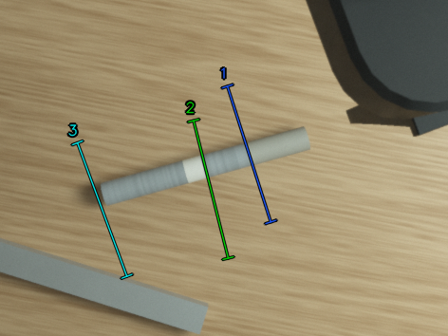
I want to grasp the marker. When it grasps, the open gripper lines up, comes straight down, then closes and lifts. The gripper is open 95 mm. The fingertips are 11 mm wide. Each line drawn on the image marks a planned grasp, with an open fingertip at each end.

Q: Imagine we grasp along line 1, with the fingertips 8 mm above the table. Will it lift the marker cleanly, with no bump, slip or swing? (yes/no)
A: yes
